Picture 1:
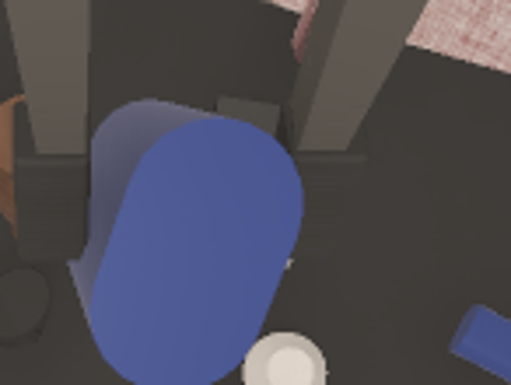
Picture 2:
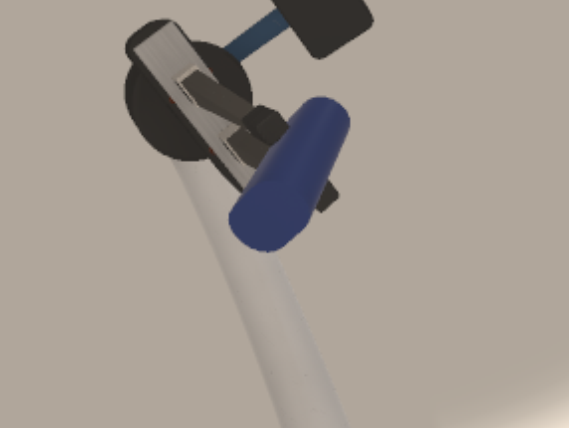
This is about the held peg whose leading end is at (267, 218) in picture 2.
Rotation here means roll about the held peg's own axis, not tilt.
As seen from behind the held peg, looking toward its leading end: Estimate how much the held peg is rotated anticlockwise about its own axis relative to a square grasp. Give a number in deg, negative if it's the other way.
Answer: -19

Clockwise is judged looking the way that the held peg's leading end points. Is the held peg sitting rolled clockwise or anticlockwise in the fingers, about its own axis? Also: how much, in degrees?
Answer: clockwise, 19 degrees

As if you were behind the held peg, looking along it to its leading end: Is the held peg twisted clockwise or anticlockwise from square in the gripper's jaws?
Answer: clockwise

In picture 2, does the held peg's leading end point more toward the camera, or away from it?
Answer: toward

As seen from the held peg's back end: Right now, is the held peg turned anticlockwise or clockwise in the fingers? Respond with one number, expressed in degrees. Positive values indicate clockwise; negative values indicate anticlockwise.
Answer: 19

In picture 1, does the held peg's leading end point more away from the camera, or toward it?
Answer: away
